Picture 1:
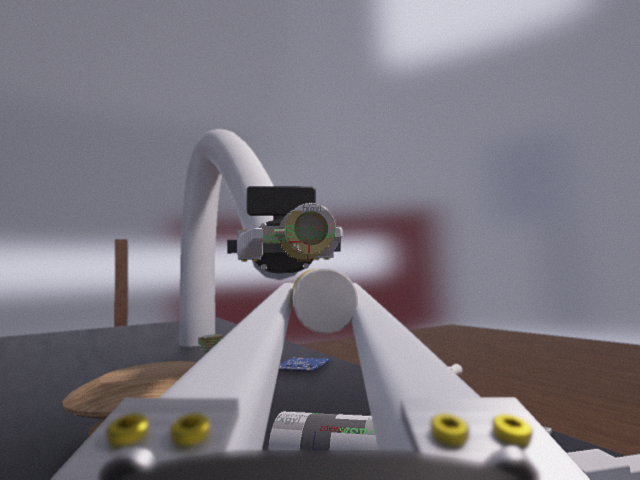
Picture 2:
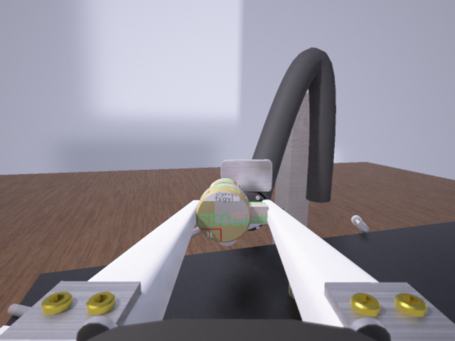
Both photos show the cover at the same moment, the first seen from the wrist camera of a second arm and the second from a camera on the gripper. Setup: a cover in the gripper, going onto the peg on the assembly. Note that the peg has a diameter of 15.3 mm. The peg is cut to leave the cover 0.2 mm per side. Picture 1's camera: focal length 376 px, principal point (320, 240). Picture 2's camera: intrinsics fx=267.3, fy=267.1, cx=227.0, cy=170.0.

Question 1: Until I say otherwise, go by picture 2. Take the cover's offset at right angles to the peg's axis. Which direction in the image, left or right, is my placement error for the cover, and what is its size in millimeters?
Left, 6.0 mm
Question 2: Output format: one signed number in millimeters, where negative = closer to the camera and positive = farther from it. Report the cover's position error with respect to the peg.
-27.4
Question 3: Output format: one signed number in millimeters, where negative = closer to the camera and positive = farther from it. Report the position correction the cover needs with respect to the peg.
27.4
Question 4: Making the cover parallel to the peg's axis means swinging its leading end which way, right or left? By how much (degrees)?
3° right
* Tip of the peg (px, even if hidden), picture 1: (312, 290)
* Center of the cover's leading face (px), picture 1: (311, 228)
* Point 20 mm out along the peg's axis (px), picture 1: (309, 288)
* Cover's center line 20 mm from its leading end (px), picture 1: (306, 232)
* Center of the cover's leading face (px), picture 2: (225, 195)
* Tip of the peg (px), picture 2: (226, 235)
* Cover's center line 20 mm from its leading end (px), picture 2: (224, 204)
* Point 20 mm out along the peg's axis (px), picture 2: (224, 248)
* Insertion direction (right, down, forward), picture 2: [0.06, -0.15, 0.99]
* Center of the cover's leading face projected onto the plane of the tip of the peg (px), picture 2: (225, 194)
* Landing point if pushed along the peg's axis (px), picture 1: (312, 227)
